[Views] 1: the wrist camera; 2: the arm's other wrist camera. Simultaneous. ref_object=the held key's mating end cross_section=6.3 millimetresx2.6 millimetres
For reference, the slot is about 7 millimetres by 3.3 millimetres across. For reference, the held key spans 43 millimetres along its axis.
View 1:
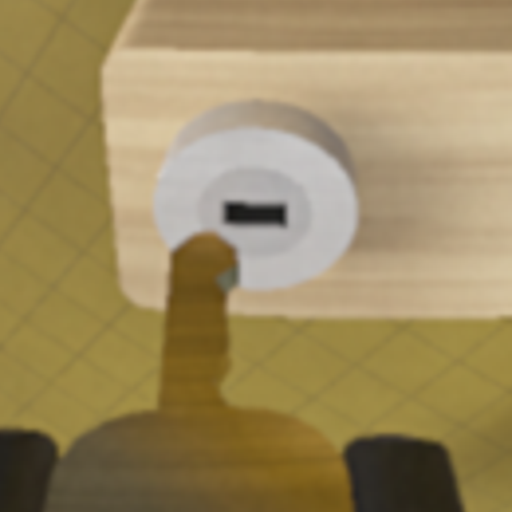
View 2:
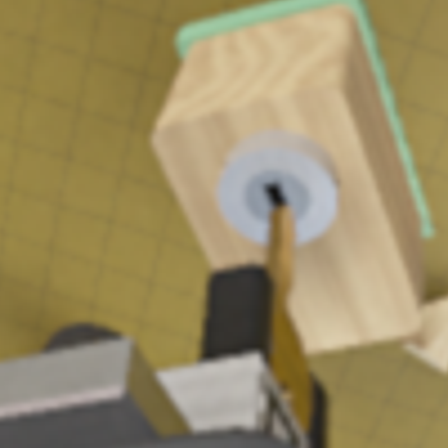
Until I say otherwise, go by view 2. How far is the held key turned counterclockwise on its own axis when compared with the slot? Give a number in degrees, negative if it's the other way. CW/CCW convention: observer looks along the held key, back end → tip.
1
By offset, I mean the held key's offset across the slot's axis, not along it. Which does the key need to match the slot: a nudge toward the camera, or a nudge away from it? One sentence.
It needs a nudge away from the camera.
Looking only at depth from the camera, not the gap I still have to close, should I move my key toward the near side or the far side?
Toward the far side.
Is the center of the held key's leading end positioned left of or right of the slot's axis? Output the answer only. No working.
Right
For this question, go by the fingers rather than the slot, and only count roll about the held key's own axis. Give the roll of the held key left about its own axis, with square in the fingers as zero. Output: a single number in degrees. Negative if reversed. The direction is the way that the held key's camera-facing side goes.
3
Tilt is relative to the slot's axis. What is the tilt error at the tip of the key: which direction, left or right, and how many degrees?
Left, 5°
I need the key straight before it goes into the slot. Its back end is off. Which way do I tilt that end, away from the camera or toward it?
Toward the camera.
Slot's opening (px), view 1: (254, 214)
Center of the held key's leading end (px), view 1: (205, 242)
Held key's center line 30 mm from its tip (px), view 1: (199, 488)
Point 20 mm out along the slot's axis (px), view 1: (234, 344)
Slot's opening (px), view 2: (277, 198)
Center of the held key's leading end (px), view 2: (283, 210)
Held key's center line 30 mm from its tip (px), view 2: (276, 346)
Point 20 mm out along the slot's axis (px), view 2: (262, 268)
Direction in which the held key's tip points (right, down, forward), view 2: [-0.04, -0.75, 0.67]
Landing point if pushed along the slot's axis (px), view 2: (290, 177)
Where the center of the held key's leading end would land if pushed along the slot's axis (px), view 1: (218, 183)
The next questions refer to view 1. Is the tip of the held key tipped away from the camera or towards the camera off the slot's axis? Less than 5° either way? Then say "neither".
neither
